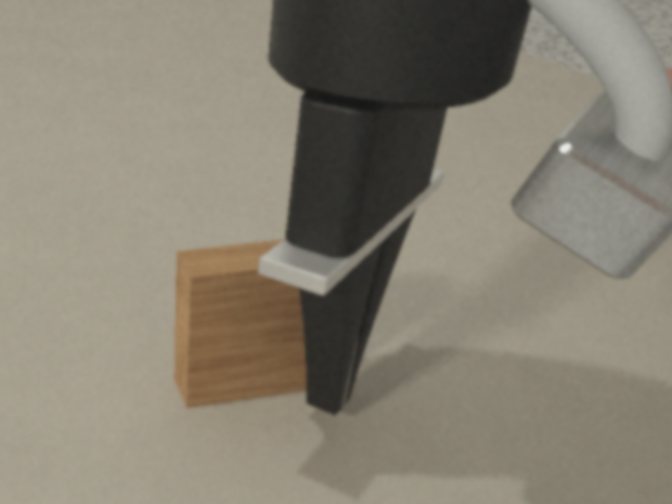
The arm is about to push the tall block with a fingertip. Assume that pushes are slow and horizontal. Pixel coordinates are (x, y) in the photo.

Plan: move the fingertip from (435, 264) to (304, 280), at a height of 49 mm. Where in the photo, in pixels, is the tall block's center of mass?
(251, 323)

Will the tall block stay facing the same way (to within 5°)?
Yes.
